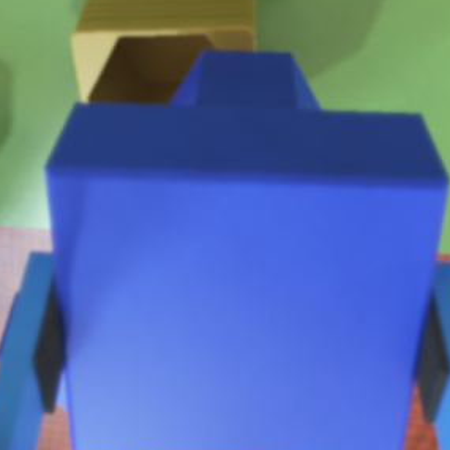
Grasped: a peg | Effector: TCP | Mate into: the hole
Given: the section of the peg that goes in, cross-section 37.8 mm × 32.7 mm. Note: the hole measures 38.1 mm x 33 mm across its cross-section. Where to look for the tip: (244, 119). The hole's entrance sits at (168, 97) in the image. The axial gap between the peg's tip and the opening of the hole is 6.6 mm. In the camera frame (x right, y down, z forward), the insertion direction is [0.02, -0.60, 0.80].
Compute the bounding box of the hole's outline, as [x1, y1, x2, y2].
[90, 34, 245, 155]
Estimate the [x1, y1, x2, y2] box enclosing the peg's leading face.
[166, 49, 324, 183]
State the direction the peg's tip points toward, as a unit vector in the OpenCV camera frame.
[0.03, -0.46, 0.89]
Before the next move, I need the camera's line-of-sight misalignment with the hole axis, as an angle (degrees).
34 degrees
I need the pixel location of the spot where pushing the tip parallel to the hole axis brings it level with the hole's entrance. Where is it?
(244, 103)
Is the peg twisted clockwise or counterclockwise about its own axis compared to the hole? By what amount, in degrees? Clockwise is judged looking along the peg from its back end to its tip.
Clockwise, 3 degrees
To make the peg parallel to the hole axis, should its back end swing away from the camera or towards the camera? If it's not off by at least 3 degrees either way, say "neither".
Away
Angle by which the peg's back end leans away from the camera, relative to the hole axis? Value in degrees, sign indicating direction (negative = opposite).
-9
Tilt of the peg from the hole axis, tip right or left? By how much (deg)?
Right, 1 degree
